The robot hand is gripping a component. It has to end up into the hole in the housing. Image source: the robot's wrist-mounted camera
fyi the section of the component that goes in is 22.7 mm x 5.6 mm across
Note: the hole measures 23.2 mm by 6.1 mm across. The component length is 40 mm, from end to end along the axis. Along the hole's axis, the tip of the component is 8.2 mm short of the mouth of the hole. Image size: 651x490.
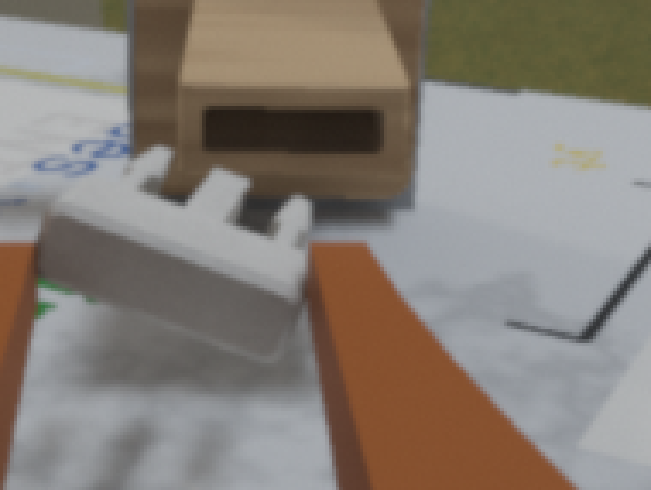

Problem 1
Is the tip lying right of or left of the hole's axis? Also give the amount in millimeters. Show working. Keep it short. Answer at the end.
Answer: Tip at [226, 194], hole at [292, 130]
Gap along the axis ≈ 8.2 mm
Pushed straight in, it lands at [227, 172]
Its miss has a component of 65.3 px left
Scale that way ≈ 7.79 px/mm
Offset = 65.3 / 7.79 = 8.4 mm
Answer: Left, 8.4 mm
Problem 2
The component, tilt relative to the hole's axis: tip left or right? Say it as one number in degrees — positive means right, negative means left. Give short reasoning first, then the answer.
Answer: Tip at [226, 194]
30 mm back along its center line: [182, 257]
If it were straight, that would be at [220, 290]
The difference has a component of 37.5 px left
At about 9.63 px/mm, that's 37.5 / 9.63 = 3.9 mm
Its rear end leans asin(3.9 / 30) = 7° that way, so its tip points right
Answer: 7
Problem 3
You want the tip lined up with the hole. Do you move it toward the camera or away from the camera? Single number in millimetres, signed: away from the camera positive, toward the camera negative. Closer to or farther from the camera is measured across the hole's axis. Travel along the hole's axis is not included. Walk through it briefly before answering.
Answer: Tip at [226, 194], hole at [292, 130]
Gap along the axis ≈ 8.2 mm
Pushed straight in, it lands at [227, 172]
Its miss has a component of 41.5 px away from the camera
Scale that way ≈ 7.44 px/mm
Offset = 41.5 / 7.44 = 5.6 mm
Answer: -5.6
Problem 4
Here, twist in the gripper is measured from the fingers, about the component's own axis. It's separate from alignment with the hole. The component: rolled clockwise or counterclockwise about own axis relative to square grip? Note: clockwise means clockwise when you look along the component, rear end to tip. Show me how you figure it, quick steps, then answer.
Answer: Across its tip, its midline runs from [149, 165] to [303, 222]
Square in the fingers, that would run from [145, 190] to [308, 197]
So it's rolled about 18° clockwise
Answer: Clockwise
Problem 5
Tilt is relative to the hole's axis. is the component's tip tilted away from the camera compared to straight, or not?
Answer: yes
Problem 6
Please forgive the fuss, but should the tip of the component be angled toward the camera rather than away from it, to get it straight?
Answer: Yes
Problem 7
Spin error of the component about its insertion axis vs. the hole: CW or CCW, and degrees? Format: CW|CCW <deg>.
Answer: CW 17
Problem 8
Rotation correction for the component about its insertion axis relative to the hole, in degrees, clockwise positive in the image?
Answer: -17
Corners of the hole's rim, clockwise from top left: [201, 106], [385, 108], [382, 154], [201, 151]
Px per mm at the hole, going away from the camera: 7.5
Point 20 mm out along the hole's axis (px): [296, 181]
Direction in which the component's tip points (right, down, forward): [0.18, -0.28, 0.94]
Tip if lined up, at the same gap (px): [294, 150]
